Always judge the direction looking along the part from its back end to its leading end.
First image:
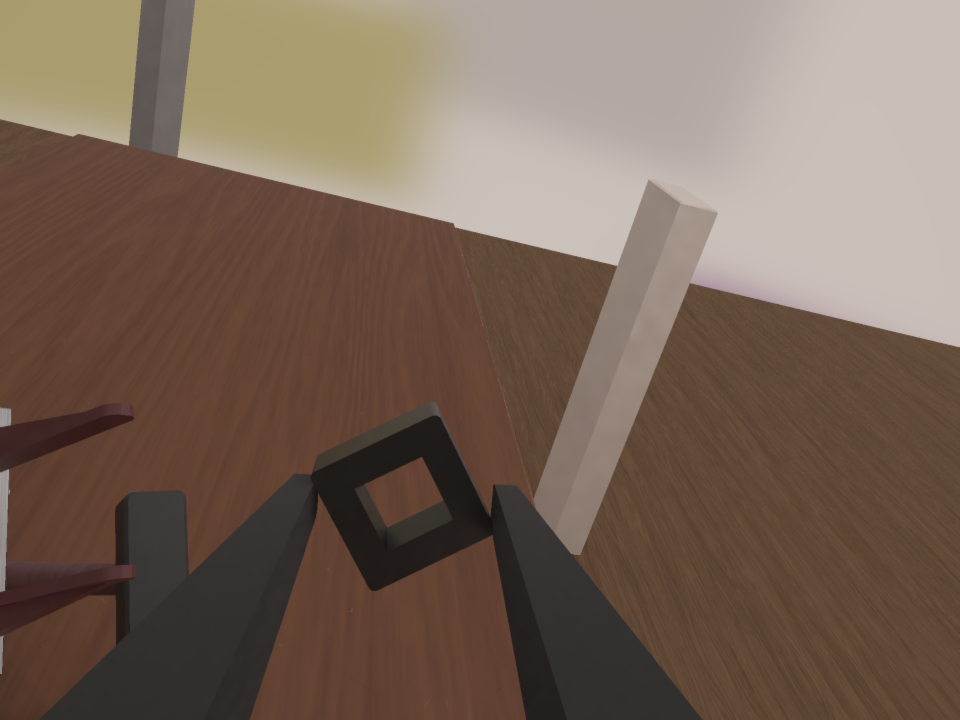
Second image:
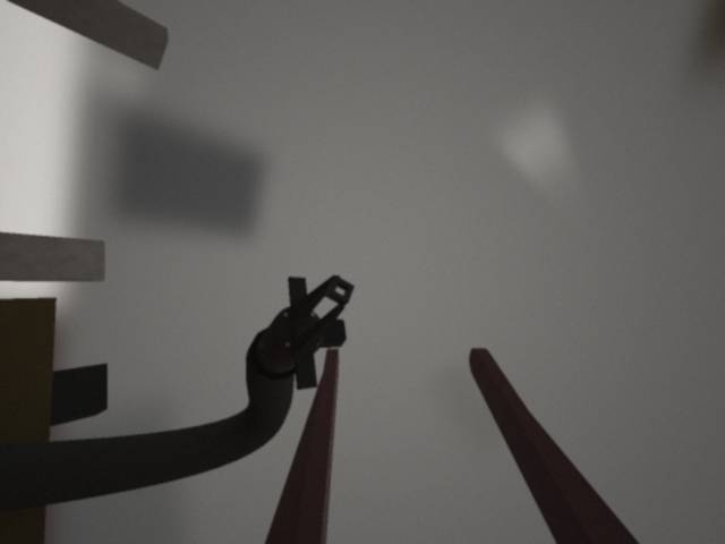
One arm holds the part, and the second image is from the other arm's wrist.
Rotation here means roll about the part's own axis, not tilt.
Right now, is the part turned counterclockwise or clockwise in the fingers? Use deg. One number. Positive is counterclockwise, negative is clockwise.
+29.2
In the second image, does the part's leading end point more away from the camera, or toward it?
toward
